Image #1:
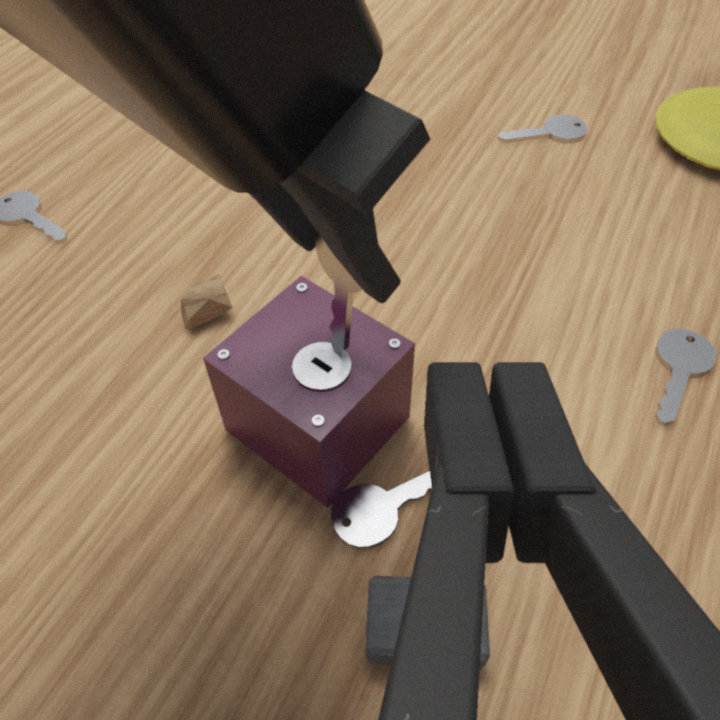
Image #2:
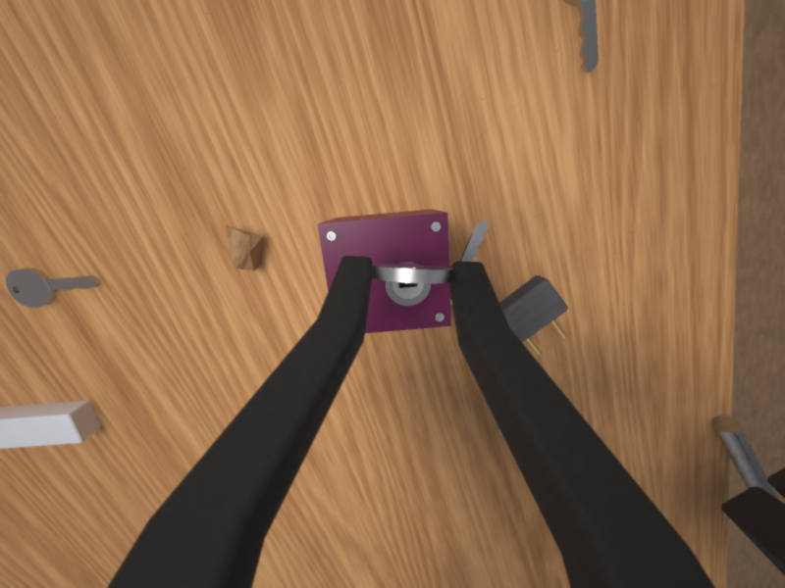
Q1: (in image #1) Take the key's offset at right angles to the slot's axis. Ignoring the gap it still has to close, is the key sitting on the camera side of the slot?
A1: No
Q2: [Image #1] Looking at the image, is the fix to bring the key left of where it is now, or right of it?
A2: The fix is to bring it left.
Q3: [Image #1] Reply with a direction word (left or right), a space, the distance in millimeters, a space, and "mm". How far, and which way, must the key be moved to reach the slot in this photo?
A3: left 6.3 mm
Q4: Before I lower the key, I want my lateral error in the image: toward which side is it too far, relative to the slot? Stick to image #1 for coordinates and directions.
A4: The right.
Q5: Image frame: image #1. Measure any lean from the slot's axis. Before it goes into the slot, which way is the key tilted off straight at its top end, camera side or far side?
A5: Far side
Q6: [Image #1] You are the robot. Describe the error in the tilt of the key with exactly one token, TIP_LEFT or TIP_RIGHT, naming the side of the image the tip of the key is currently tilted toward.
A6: TIP_LEFT
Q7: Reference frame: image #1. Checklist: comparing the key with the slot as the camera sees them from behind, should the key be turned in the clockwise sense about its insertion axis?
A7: No
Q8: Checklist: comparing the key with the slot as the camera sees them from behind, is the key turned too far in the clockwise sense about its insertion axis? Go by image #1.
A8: Yes
